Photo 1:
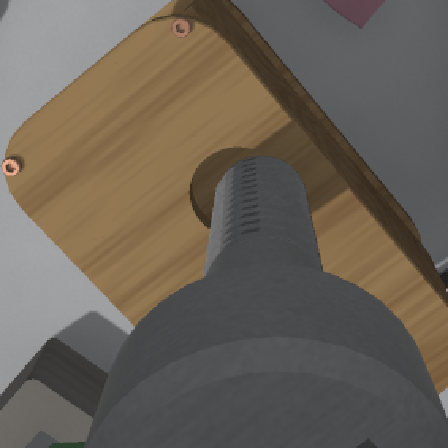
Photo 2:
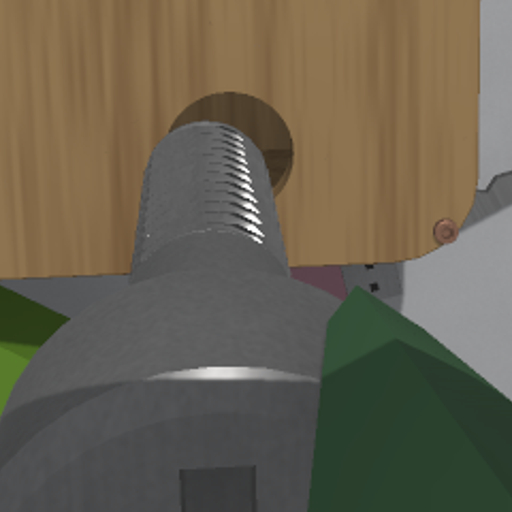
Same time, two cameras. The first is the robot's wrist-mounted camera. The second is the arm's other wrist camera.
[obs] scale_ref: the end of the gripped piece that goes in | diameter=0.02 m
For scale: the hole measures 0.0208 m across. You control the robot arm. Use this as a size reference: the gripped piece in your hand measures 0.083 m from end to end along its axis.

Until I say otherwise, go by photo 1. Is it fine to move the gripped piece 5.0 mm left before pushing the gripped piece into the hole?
Yes. It's already straight, so go ahead.
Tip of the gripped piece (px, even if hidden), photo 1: [261, 197]
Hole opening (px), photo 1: [237, 193]
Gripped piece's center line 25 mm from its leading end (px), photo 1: [263, 250]
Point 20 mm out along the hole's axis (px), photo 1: [232, 236]
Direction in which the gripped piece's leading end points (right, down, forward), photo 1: [-0.05, -0.18, 0.98]
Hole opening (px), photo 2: [228, 155]
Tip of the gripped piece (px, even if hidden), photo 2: [205, 177]
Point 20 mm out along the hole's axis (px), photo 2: [233, 201]
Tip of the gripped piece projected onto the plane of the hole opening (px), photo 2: [205, 176]
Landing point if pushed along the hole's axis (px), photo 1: [261, 196]
